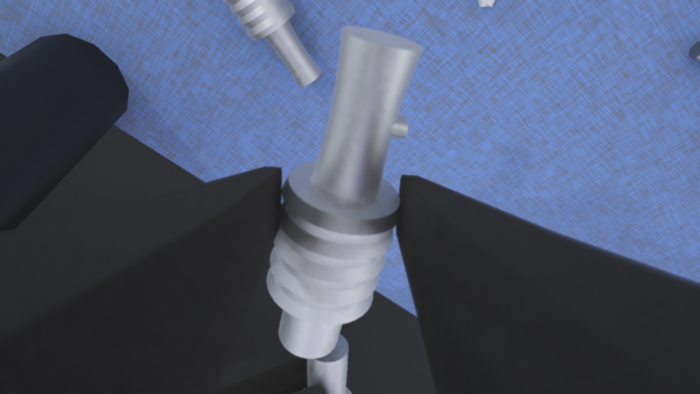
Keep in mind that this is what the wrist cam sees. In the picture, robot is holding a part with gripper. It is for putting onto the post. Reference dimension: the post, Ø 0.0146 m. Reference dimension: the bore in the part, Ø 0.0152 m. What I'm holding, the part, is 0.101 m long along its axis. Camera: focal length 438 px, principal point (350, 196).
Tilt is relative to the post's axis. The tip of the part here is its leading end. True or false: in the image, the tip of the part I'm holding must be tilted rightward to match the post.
True
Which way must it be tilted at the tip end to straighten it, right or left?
right
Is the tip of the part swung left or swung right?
It's swung left.
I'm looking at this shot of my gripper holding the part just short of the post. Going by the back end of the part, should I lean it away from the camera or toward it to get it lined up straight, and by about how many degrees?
Away from the camera, 4°
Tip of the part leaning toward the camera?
No
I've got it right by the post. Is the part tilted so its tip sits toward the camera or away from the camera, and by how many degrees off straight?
Tip away from the camera, 4°
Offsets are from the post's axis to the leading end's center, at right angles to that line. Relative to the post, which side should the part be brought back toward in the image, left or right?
Right
